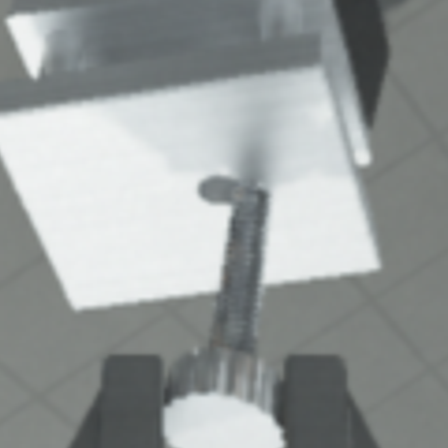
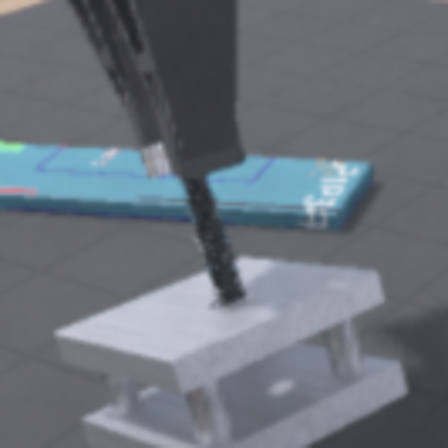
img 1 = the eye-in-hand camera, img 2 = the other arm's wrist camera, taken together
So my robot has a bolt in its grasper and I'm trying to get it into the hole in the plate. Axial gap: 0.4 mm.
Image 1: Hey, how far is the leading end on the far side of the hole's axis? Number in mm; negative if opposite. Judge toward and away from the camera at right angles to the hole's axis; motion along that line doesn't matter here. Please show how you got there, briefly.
Image 1: leading end at (253, 194), hole at (219, 190)
Image 2: leading end at (233, 303), hole at (227, 301)
Let g be the gap along the axis, d the offset away from image 1's camera, and s the offset to the right in image 1
s ≈ 3.9 mm
In image 1 it looks 0.3 mm out along the axis: 0.8 g + 0.6 d - 0.01 s = 0.3
In image 2 it looks 0.8 mm across the axis (right is positive): -0.97 d + 0.22 s = 0.8
Solving: g = 0.4 mm, d = 0.1 mm
Final answer: 0.1

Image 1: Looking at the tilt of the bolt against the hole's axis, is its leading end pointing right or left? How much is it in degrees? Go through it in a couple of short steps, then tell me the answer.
Leading end at (253, 194)
20 mm back along its center line: (228, 375)
If it were straight, that would be at (252, 376)
The difference has a component of 23.9 px left
At about 10.04 px/mm, that's 23.9 / 10.04 = 2.4 mm
Its tail end leans asin(2.4 / 20) = 7° that way, so its leading end points right
Final answer: Right, 7 degrees
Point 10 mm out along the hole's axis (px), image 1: (216, 274)
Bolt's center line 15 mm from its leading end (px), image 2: (202, 205)
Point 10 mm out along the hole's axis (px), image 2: (209, 238)
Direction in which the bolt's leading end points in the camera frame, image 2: [0.28, 0.95, 0.09]
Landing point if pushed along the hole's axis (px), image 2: (234, 306)
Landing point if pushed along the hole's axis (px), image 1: (253, 191)

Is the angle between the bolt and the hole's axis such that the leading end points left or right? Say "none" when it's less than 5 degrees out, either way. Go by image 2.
none
